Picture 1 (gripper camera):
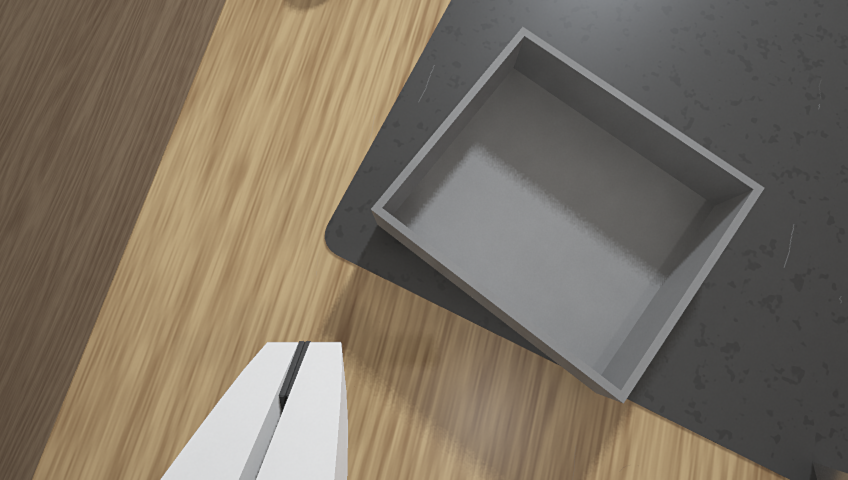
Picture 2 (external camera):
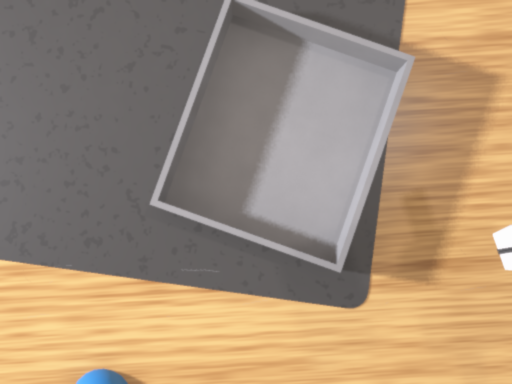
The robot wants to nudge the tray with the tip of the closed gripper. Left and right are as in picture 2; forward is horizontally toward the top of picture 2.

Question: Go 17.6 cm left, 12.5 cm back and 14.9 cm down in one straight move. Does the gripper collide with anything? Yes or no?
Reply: Yes
